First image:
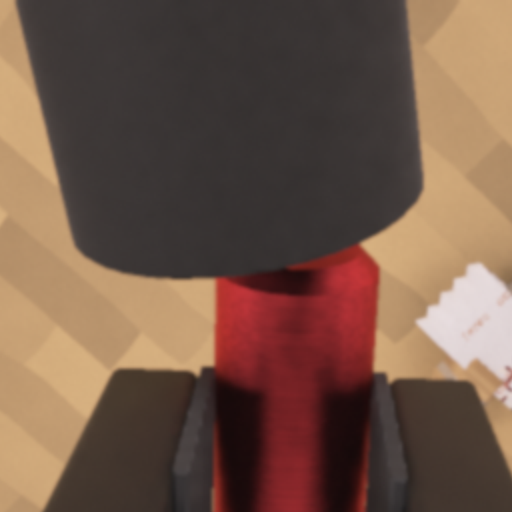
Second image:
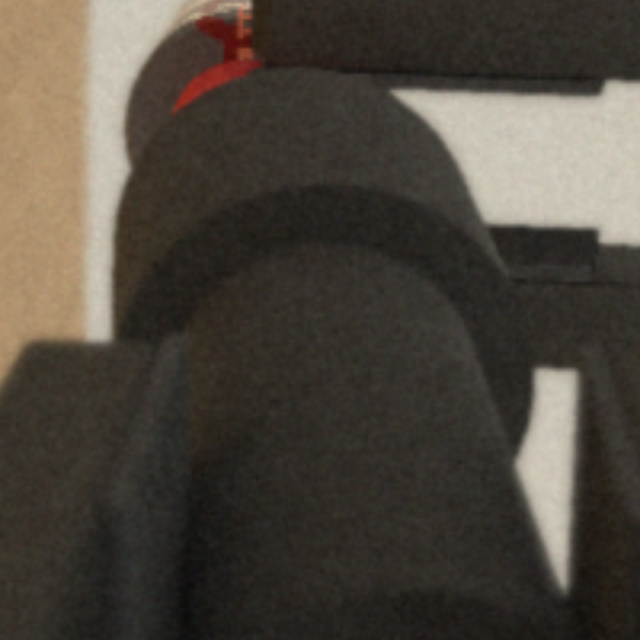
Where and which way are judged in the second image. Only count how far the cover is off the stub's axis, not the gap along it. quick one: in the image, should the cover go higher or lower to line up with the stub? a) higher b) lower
a
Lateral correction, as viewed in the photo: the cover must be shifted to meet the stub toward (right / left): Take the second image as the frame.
Left
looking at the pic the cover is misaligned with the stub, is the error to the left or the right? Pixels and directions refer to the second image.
to the right
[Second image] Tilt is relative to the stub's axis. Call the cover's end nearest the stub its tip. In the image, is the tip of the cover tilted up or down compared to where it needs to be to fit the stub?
up
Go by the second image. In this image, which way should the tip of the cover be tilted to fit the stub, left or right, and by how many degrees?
Right, 2.8 degrees
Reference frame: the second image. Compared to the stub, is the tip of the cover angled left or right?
Left.
